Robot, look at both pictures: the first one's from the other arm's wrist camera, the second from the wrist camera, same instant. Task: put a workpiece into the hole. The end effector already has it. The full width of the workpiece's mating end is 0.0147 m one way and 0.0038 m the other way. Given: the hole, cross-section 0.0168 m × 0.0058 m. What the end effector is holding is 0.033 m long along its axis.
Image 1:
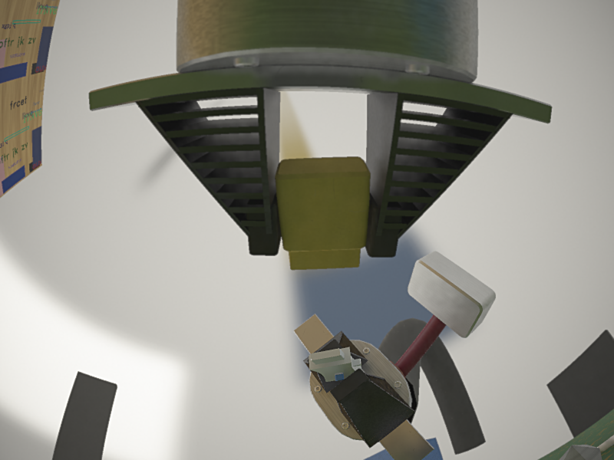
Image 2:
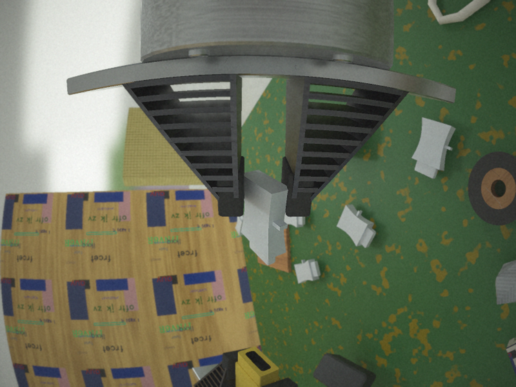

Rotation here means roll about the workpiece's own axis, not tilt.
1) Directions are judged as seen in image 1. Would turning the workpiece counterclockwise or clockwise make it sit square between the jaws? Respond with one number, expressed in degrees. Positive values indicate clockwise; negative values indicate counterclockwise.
-31
